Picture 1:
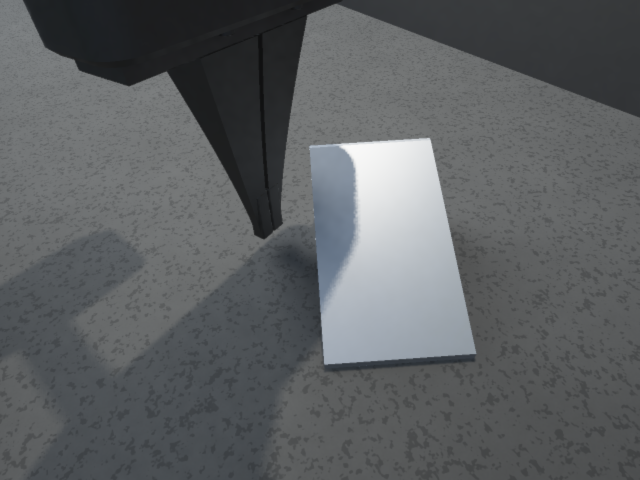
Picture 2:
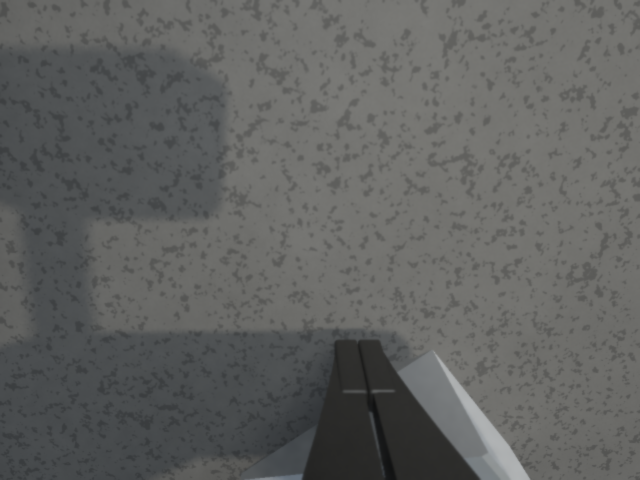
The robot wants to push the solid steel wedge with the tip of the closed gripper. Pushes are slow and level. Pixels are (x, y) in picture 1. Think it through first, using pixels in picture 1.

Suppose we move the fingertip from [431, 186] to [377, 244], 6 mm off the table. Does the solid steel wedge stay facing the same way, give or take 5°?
Center of mass: [377, 232]
The line of the push goes through the center of mass.
That leaves almost no lever to turn it.
Answer: Yes.
